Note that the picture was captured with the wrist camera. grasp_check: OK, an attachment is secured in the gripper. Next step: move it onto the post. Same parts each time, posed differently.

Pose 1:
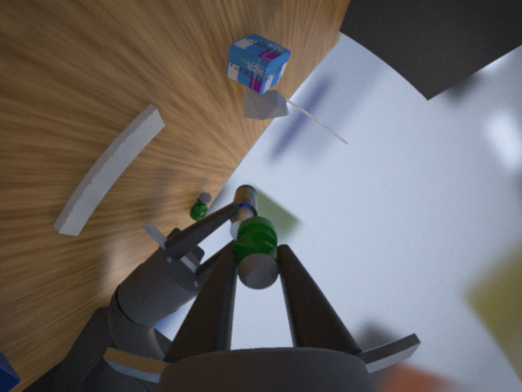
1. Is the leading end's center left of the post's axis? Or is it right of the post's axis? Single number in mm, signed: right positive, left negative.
10.8
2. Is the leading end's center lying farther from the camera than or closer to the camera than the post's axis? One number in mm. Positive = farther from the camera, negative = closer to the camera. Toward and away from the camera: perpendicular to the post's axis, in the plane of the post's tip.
-1.3
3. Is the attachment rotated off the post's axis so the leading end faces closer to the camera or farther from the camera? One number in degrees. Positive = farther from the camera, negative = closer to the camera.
0
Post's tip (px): x=241, y=231
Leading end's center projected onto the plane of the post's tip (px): x=256, y=230
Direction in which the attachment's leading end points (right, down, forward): [-0.04, -0.29, 0.96]
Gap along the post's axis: 5.8 mm

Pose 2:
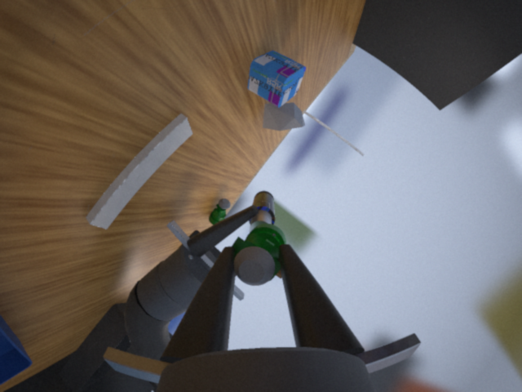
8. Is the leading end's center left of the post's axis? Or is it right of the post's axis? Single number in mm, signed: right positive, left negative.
5.7
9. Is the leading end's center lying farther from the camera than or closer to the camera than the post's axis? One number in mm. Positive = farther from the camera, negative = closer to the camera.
-0.5
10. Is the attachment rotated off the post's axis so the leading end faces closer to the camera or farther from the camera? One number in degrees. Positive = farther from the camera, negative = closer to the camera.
9
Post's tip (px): x=260, y=231
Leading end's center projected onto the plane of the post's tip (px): x=267, y=231
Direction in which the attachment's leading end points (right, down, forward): [0.18, -0.08, 0.98]
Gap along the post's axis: 20.1 mm

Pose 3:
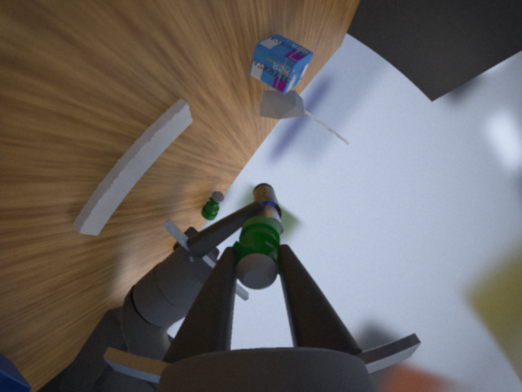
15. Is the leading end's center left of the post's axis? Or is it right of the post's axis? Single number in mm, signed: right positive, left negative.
-7.7
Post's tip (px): x=270, y=228
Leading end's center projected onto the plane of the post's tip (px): x=259, y=229
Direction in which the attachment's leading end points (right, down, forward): [0.04, -0.29, 0.96]
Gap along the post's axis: 7.5 mm

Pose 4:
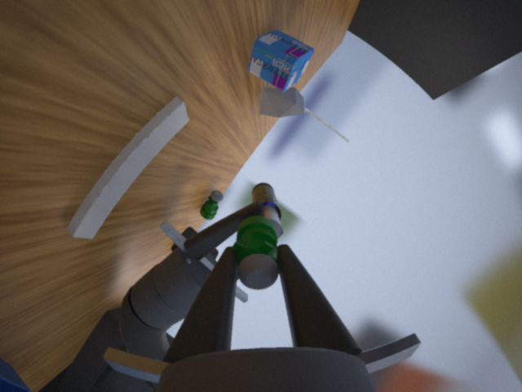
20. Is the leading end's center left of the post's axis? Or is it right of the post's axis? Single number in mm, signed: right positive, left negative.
-9.5
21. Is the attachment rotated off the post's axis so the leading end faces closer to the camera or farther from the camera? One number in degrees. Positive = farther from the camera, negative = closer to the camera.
0
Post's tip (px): x=269, y=230
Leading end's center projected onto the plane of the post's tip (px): x=256, y=231
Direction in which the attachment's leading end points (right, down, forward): [-0.04, -0.30, 0.95]
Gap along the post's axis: 2.7 mm

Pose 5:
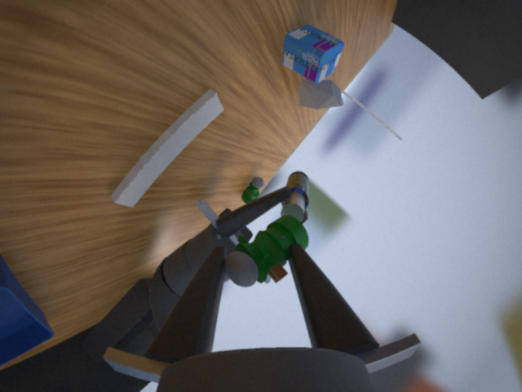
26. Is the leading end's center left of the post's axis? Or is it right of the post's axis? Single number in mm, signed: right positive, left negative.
2.5
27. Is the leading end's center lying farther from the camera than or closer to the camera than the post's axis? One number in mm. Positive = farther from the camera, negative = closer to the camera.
2.9
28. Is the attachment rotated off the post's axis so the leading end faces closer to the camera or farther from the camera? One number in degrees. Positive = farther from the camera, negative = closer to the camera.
-12
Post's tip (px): x=292, y=214
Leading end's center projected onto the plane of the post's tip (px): x=294, y=218
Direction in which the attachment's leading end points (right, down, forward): [0.72, -0.35, 0.61]
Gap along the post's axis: 24.4 mm
